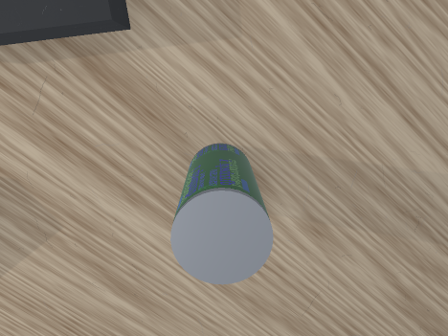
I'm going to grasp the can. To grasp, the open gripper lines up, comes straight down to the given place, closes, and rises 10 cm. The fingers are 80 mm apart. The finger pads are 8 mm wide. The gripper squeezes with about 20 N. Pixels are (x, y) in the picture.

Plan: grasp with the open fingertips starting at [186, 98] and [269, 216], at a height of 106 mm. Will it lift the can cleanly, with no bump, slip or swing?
No.
